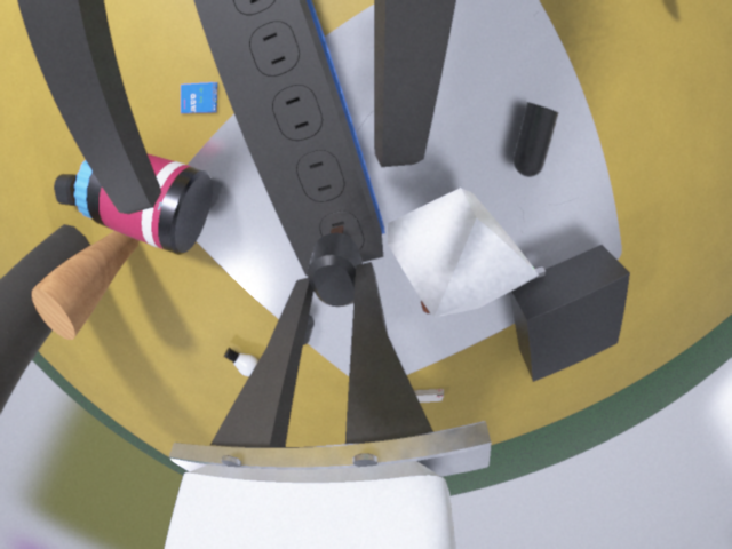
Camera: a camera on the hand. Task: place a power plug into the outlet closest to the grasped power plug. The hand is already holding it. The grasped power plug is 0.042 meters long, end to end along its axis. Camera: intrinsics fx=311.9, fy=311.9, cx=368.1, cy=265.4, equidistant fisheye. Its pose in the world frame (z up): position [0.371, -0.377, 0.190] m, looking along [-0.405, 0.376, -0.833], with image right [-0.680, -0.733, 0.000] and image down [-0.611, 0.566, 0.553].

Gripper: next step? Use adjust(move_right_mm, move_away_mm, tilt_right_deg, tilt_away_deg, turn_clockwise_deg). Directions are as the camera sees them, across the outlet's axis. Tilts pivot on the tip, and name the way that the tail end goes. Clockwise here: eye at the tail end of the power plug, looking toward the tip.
adjust(-0.1, 0.2, 0, 0, 0)

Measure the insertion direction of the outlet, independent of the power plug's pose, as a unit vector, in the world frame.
[0.00, 0.00, -1.00]

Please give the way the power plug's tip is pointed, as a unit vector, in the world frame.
[0.00, 0.00, -1.00]

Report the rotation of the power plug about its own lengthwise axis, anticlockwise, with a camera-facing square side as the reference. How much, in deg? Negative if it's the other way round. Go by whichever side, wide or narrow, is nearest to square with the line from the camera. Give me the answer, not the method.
26

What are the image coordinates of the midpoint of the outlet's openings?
[342, 234]

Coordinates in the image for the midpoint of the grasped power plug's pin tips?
[341, 238]

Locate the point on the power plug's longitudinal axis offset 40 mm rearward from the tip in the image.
[334, 284]

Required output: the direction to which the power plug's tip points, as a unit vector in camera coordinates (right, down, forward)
[0.00, -0.55, 0.83]

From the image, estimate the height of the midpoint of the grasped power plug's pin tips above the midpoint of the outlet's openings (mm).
4.6 mm

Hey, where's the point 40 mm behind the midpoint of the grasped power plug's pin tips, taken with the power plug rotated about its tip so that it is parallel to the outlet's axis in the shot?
[334, 283]

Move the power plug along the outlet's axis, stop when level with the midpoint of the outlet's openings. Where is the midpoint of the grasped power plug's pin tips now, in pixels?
[342, 234]
